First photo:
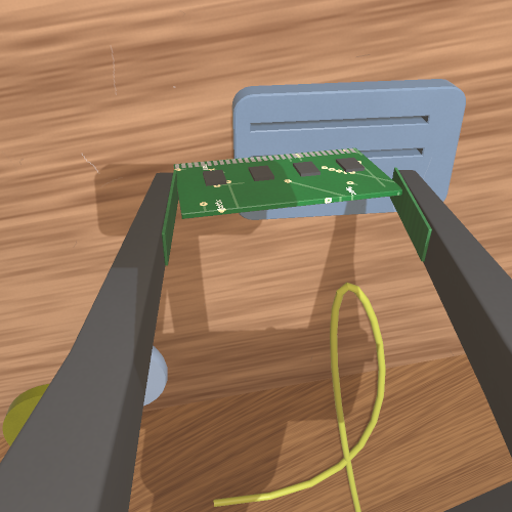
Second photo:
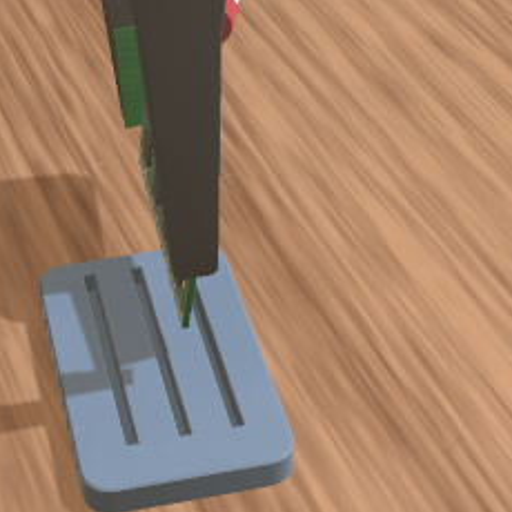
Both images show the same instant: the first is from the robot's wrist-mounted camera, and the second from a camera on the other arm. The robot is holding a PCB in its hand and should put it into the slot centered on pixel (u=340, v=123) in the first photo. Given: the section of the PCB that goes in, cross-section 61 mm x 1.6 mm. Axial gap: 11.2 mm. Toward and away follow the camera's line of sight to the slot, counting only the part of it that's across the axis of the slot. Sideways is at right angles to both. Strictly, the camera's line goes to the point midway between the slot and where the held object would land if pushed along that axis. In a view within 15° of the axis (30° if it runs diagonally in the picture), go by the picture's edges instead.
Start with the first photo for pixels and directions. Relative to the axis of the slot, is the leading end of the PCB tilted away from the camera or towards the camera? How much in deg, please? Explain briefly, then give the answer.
If it were straight, the PCB would be seen about 29° from end-on
It's seen about 26° from end-on
Its tail end leans 29 - 26 = 3° towards the camera, so its leading end points away from the camera
=> 3 degrees away

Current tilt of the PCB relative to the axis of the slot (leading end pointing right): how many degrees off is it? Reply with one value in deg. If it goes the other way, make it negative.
-9

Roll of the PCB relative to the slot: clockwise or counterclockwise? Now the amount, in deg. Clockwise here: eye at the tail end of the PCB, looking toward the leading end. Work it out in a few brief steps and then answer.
Across its leading end, its midline runs from (176, 165) to (352, 150)
Matched to the slot, that would run from (176, 167) to (352, 149)
So it's rolled about 1° clockwise
=> 1 degree clockwise
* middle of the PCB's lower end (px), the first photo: (267, 157)
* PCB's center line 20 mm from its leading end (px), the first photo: (284, 183)
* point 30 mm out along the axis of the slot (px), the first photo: (366, 166)
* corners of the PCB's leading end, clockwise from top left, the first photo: (176, 163), (352, 147), (352, 152), (177, 168)
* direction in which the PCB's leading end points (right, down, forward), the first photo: [-0.20, -0.35, 0.92]
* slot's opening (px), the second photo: (207, 337)
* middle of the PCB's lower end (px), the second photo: (162, 240)
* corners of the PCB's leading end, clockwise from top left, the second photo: (139, 163), (144, 163), (187, 325), (181, 326)
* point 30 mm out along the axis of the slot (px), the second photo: (206, 244)
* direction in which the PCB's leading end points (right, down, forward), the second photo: [-0.09, 0.61, 0.78]
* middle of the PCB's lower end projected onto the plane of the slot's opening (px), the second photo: (163, 273)
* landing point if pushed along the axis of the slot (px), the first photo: (263, 142)
